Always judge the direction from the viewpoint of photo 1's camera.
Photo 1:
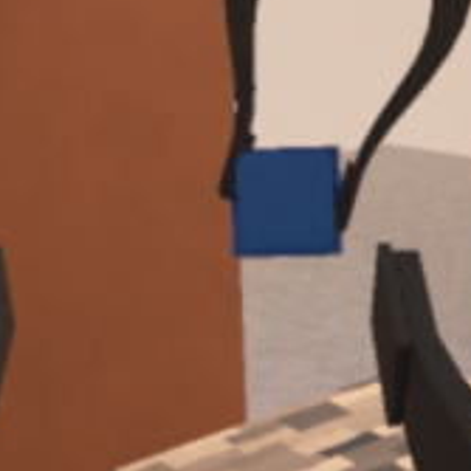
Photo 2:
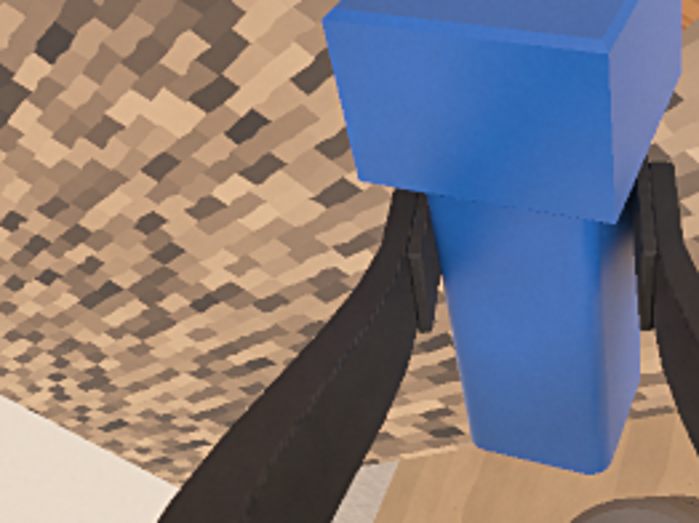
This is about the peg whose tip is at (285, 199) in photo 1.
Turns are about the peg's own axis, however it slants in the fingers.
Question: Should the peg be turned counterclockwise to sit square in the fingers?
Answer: no
